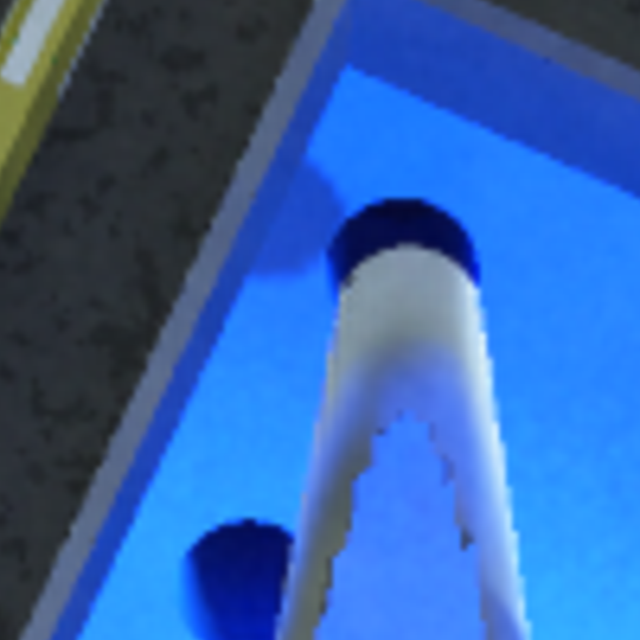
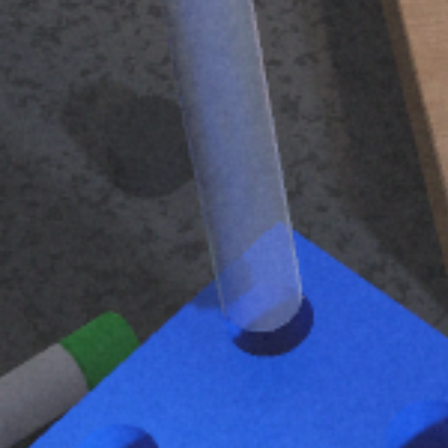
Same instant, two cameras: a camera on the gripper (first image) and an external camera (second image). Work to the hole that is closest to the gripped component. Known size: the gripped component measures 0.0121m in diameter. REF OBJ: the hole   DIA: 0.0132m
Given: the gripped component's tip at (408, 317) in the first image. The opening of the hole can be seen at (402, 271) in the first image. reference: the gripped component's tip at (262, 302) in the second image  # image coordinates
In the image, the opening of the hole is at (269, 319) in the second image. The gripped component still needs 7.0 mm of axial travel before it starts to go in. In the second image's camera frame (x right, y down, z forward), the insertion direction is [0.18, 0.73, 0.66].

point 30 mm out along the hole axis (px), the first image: (402, 386)
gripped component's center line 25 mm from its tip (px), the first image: (407, 391)
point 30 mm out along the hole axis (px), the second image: (239, 192)
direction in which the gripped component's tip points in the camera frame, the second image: [0.16, 0.79, 0.59]
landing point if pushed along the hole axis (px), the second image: (269, 330)
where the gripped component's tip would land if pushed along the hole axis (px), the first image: (408, 293)
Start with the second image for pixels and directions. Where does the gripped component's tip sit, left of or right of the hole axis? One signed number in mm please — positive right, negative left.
-0.5
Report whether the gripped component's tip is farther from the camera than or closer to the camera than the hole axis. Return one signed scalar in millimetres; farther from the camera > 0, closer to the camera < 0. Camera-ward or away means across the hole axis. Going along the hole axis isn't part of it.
-1.9
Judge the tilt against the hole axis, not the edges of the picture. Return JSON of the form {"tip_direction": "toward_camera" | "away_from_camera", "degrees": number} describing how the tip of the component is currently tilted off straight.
{"tip_direction": "toward_camera", "degrees": 5}
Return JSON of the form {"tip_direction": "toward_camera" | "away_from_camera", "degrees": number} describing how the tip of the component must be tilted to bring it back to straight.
{"tip_direction": "away_from_camera", "degrees": 5}
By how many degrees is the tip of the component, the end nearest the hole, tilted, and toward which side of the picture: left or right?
2° to the left
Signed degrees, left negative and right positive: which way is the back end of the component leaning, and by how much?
+2°
